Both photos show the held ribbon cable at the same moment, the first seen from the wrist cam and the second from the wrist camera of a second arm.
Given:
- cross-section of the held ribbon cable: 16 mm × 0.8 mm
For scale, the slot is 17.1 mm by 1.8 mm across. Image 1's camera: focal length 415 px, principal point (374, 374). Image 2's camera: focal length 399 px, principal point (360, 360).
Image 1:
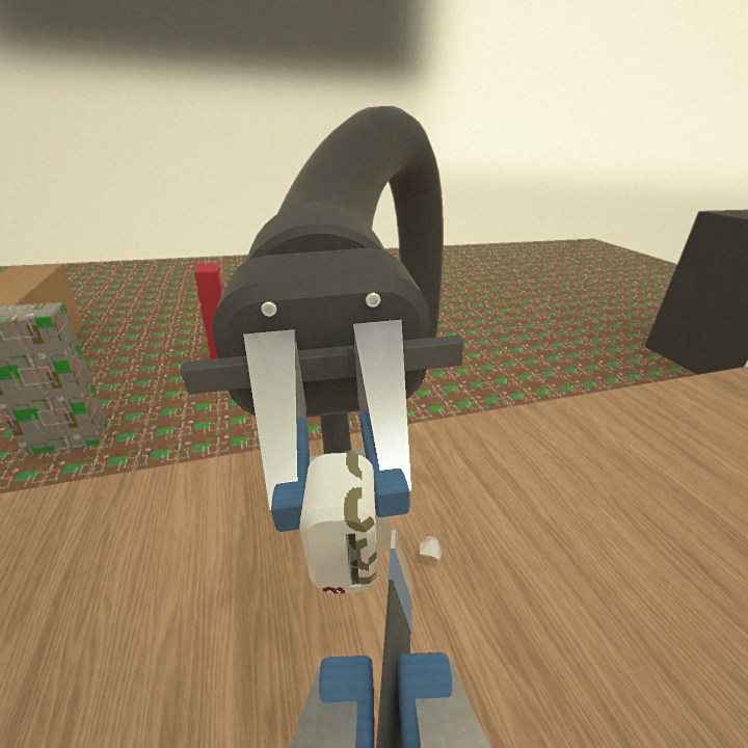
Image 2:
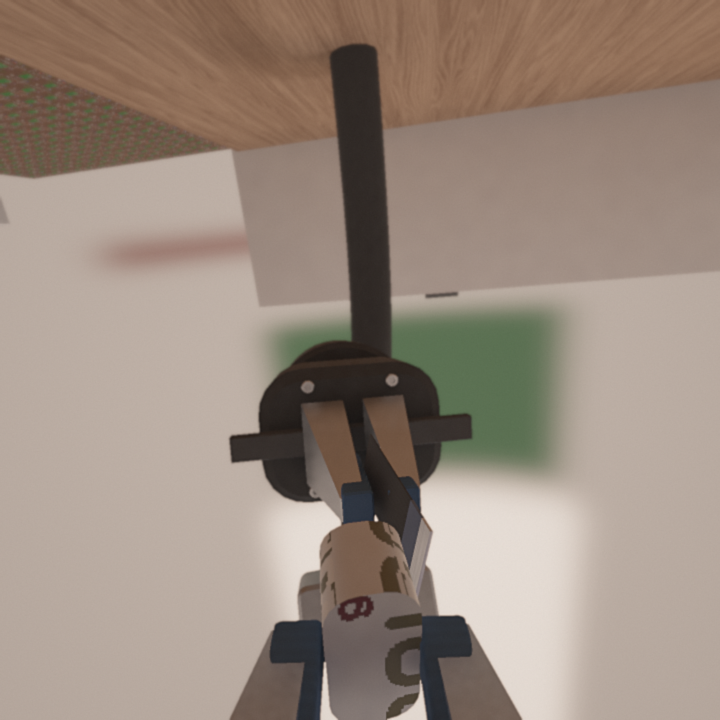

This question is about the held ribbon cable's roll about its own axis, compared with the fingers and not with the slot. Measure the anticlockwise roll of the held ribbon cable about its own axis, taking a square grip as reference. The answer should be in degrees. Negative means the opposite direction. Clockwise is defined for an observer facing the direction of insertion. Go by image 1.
12
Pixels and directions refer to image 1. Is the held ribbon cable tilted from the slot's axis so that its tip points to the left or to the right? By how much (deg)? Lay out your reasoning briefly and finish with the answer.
Tip at (402, 557)
20 mm back along its center line: (397, 671)
If it were straight, that would be at (413, 674)
The difference has a component of 16.0 px to the left
At about 6.43 px/mm, that's 16.0 / 6.43 = 2.5 mm
Its rear end leans asin(2.5 / 20) = 7° that way, so its tip points to the right
Answer: 7° right
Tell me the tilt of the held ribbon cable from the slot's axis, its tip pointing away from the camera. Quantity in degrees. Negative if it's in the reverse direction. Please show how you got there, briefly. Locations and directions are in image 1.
Tip at (402, 557)
20 mm back along its center line: (397, 671)
If it were straight, that would be at (413, 674)
The difference has a component of 2.4 px nearer to the camera
At about 2.92 px/mm, that's 2.4 / 2.92 = 0.8 mm
Its rear end leans asin(0.8 / 20) = 2° that way, so its tip points further from the camera
Answer: 2
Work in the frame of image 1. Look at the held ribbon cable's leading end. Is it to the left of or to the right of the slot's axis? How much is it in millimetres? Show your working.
Tip at (402, 557), slot at (352, 561)
Gap along the axis ≈ 0.7 mm
Pushed straight in, it lands at (402, 554)
Its miss has a component of 49.8 px to the right
Scale that way ≈ 5.02 px/mm
Offset = 49.8 / 5.02 = 9.9 mm
Answer: 9.9 mm right
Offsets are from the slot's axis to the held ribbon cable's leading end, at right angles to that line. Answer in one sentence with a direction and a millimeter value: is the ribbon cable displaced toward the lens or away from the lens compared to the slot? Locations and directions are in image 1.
It is displaced 1.9 mm toward the lens.
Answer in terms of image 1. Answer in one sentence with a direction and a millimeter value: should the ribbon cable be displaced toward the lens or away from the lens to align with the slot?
It should be displaced 1.9 mm away from the lens.
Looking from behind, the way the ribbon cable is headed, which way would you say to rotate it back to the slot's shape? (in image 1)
Clockwise.
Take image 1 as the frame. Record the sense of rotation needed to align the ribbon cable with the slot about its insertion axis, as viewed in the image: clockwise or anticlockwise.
clockwise
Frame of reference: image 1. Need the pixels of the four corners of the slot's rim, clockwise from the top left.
(345, 534), (354, 534), (359, 585), (350, 586)
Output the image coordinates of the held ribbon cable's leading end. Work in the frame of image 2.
(423, 567)
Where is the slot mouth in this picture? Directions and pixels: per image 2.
(373, 569)
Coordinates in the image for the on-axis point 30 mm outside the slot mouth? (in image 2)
(354, 475)
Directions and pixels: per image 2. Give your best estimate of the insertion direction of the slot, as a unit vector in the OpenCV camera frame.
[0.13, 0.32, -0.94]
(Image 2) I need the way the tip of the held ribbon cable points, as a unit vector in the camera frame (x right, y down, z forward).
[0.25, 0.27, -0.93]
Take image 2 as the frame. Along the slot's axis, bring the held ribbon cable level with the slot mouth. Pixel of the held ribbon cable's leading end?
(424, 570)
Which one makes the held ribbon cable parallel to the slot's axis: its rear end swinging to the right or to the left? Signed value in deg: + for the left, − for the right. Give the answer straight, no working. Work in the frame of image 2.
-7
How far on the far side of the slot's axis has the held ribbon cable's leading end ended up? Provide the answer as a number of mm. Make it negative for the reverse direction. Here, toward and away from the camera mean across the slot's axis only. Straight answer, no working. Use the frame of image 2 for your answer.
3.8
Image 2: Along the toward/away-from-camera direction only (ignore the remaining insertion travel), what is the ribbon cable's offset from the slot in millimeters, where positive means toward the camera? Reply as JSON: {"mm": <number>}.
{"mm": -3.8}
